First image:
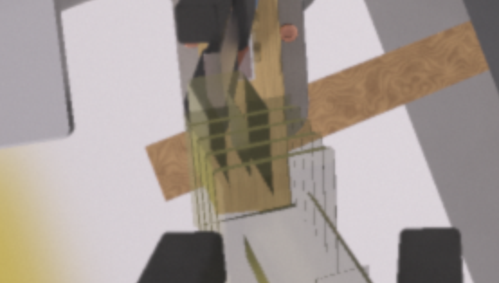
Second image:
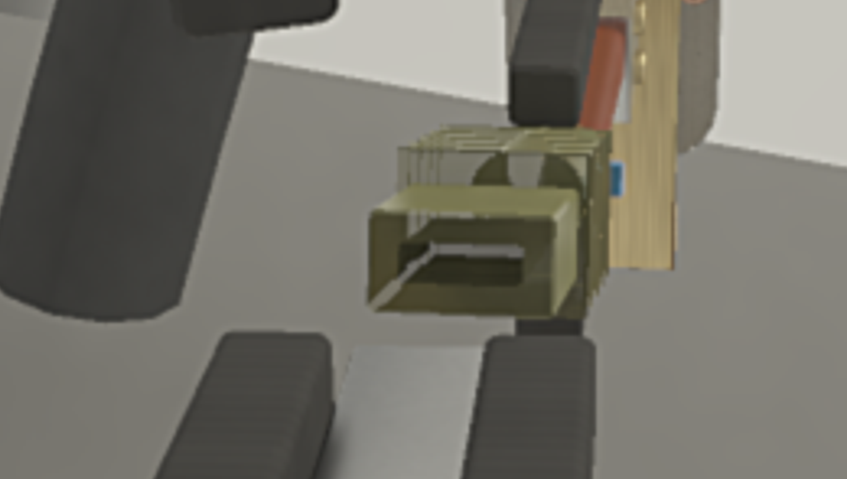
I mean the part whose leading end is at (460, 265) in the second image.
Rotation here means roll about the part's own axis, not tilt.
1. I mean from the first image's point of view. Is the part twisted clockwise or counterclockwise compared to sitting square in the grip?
clockwise
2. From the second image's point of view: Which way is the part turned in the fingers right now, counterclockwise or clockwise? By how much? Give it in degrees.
2° counterclockwise
